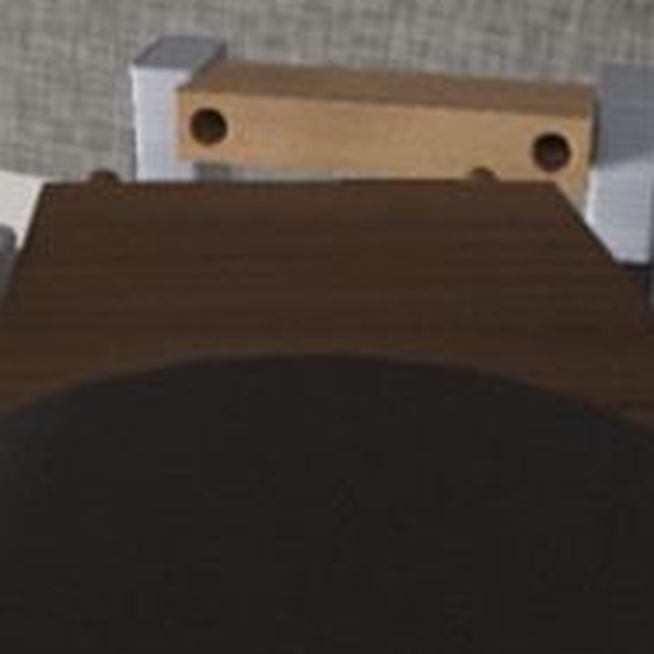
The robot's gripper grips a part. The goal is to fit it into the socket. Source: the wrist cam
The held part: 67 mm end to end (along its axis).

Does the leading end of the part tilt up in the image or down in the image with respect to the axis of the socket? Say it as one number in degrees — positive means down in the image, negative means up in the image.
-3
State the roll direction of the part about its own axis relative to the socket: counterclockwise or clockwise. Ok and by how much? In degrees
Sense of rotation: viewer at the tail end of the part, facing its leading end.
0 degrees
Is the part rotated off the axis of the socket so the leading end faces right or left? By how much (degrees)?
18 degrees left
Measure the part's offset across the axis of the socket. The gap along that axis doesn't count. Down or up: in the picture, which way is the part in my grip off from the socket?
down
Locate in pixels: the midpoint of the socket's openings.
(377, 138)
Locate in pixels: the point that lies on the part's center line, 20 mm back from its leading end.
(306, 242)
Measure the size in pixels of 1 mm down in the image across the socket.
7.4
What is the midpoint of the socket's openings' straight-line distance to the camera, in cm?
17.1 cm
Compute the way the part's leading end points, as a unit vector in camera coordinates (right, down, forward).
[-0.11, -0.41, 0.90]
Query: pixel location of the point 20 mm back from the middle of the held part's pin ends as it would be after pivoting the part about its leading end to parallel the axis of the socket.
(249, 230)
